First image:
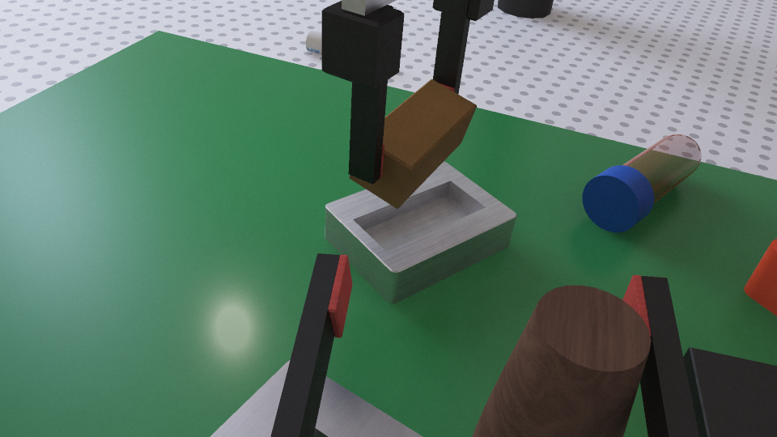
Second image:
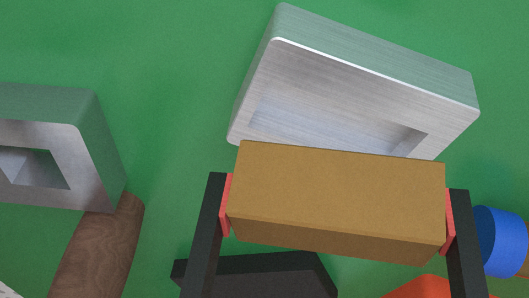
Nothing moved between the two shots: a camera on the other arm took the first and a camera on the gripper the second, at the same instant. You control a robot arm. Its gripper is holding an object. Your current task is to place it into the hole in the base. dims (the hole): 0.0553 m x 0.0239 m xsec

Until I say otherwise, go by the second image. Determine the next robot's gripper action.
Tilt the object's back end 4.0 degrees right and 12.6 degrees toward the camera, pivoting on its leading end. Twist it 22.0 degrees clockwise, as seen from its back end. Shift the object 0.9 mm left and 9.2 mm away from the camera. Then push it straight in.
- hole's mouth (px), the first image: (421, 213)
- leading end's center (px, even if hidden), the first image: (408, 161)
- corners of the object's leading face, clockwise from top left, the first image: (351, 179), (418, 120), (458, 144), (396, 208)
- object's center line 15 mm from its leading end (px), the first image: (417, 134)
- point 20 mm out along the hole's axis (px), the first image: (426, 175)
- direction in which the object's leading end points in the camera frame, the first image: [-0.23, 0.65, 0.73]
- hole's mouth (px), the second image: (335, 130)
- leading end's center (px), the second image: (337, 166)
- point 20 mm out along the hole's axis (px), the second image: (333, 177)
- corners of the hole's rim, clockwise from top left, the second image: (270, 78), (428, 133), (390, 173), (247, 126)
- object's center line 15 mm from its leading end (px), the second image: (332, 215)
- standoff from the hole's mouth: 23.0 mm
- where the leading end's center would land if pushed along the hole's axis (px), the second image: (338, 110)
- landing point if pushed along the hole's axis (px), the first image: (403, 205)

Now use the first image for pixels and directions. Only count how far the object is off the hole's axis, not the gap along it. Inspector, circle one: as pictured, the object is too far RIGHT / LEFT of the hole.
Left
